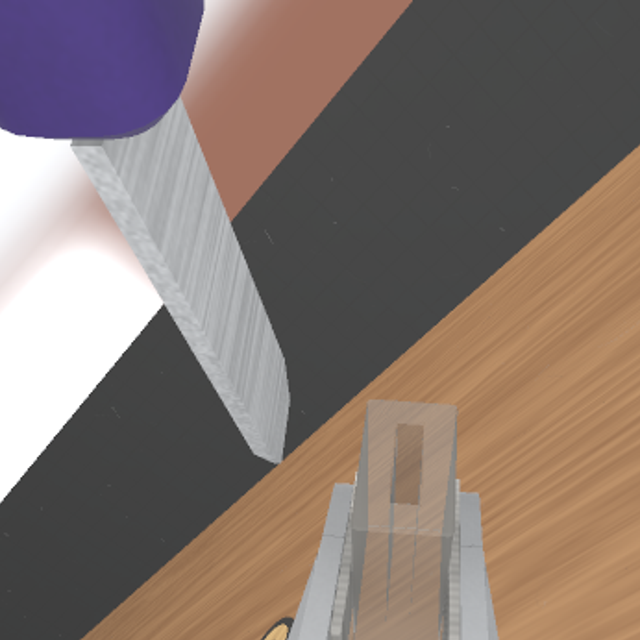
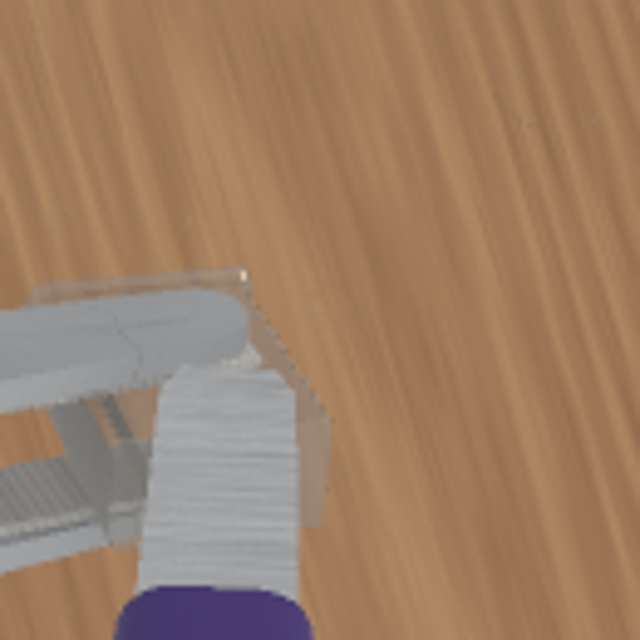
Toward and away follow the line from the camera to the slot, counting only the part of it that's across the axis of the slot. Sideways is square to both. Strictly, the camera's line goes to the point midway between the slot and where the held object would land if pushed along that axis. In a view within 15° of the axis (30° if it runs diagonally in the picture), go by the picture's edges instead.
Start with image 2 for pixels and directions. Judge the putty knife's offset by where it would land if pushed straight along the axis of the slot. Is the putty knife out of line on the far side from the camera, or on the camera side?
On the camera side, 18 mm.

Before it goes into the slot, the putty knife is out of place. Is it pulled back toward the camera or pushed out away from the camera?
Pulled back

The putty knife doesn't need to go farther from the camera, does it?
Yes, it does.

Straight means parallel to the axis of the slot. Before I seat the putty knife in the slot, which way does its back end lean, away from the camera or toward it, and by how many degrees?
Toward the camera, by 13 degrees.

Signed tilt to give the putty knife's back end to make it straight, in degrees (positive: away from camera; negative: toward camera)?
+13°

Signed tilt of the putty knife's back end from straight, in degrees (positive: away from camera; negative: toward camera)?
-13°

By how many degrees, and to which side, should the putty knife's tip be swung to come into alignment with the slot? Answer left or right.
14 degrees, left

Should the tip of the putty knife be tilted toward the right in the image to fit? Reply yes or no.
no
